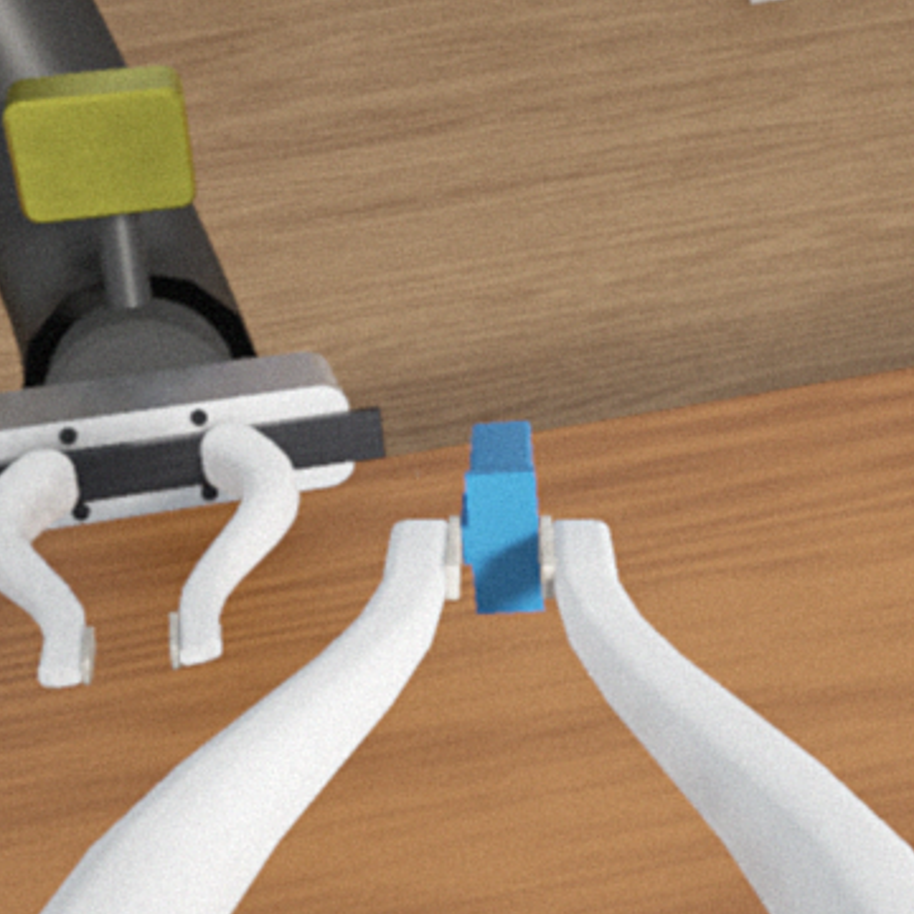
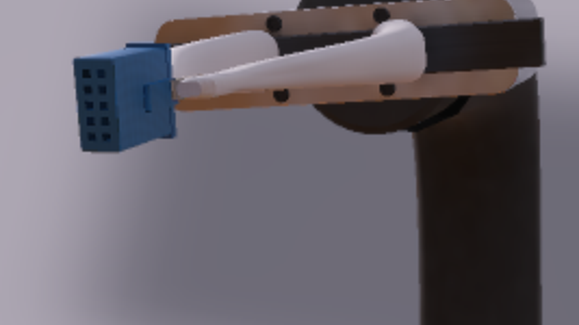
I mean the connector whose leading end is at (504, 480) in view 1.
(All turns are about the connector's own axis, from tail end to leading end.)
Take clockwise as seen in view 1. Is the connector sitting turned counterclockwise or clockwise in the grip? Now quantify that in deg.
Counterclockwise, 4.1 degrees
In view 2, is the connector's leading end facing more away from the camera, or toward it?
Toward
